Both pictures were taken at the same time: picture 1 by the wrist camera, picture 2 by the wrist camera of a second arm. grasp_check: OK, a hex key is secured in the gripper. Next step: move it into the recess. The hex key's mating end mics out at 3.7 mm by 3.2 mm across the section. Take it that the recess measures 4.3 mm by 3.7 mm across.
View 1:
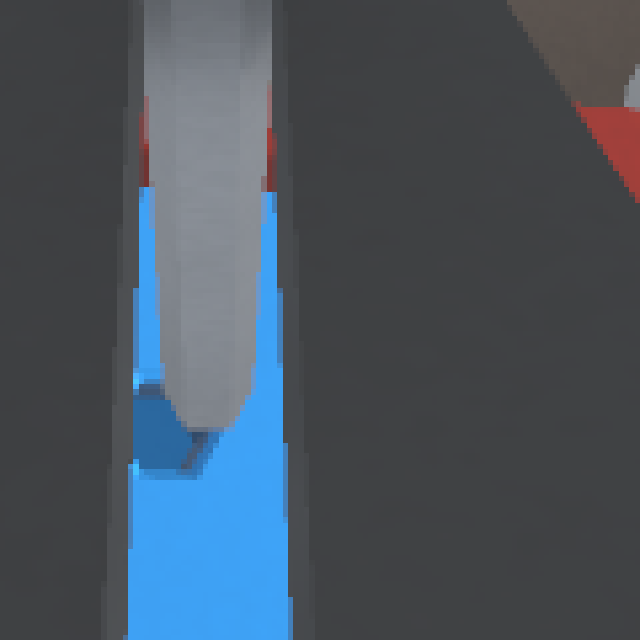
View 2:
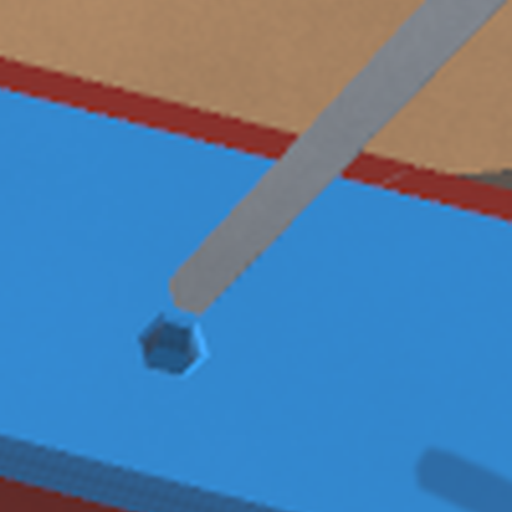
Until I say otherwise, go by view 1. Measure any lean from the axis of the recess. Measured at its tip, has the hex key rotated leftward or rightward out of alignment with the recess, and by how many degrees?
Rightward, 12°
